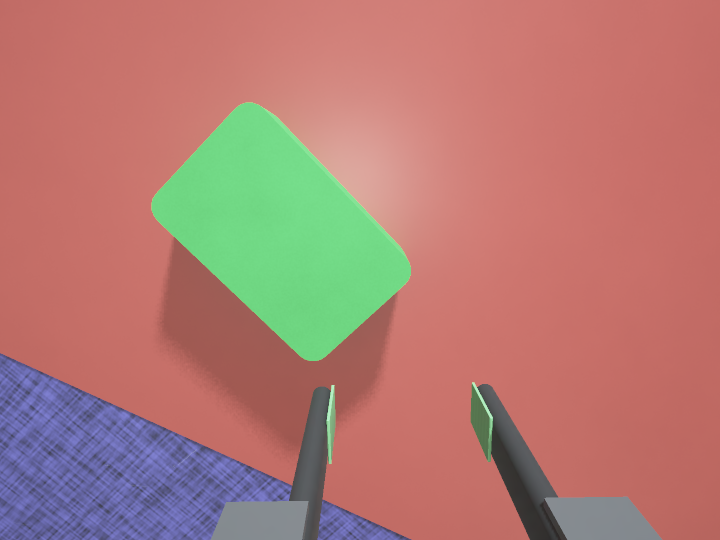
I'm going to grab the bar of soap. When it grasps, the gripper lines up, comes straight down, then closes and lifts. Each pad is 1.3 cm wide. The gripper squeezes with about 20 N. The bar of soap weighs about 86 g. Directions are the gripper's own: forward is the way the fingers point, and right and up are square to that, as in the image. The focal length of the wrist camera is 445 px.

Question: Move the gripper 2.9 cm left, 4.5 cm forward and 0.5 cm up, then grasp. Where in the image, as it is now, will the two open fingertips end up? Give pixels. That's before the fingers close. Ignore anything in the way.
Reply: (270, 335) and (372, 334)

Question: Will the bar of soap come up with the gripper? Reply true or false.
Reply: false

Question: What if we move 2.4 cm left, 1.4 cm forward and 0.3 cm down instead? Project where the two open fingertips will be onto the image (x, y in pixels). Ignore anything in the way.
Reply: (267, 393) and (390, 391)

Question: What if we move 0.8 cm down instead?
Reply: (335, 429) and (470, 427)

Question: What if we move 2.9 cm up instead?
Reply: (331, 311) and (474, 309)
